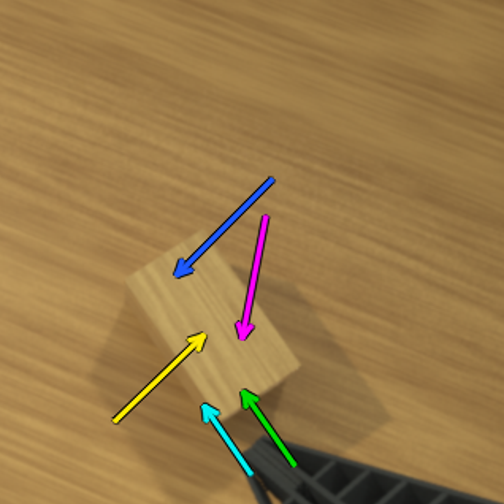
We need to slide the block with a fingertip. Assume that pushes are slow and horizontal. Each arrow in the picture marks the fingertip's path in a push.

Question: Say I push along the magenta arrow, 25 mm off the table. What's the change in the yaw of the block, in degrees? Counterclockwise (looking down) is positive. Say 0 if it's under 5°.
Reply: -22
